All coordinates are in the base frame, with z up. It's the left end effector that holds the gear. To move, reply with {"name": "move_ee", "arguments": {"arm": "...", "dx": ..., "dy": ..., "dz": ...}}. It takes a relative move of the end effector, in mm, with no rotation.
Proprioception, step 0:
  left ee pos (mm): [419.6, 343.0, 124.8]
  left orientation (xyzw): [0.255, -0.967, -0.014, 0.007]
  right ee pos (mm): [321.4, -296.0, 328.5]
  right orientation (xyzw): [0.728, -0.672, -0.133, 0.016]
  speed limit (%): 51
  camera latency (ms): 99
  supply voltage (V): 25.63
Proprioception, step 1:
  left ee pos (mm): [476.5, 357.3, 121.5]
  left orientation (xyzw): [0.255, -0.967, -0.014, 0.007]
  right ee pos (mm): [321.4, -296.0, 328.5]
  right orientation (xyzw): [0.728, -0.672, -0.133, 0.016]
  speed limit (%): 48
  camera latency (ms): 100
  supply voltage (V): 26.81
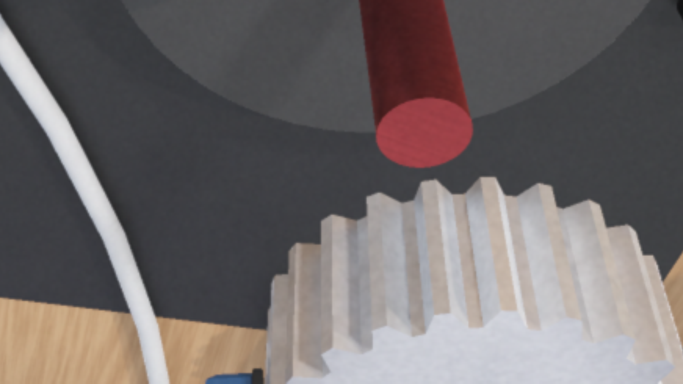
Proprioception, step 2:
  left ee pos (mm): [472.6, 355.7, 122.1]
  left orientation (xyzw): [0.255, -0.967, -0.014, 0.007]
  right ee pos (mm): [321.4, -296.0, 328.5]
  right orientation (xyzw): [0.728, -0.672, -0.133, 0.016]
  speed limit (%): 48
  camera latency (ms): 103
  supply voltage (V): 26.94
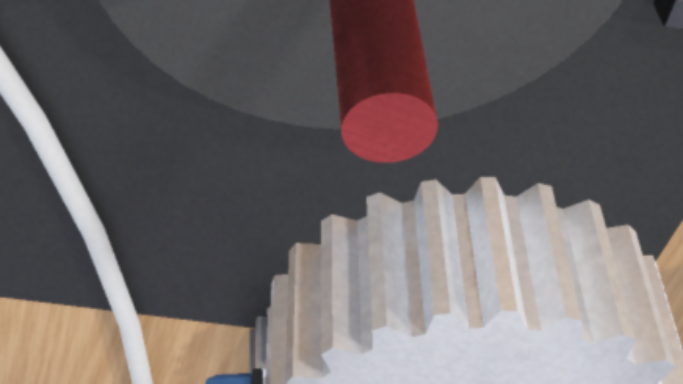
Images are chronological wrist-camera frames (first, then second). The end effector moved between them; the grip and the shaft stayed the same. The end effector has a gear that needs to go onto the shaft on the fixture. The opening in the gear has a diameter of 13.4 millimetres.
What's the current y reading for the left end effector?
355.7 mm
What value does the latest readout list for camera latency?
103 ms
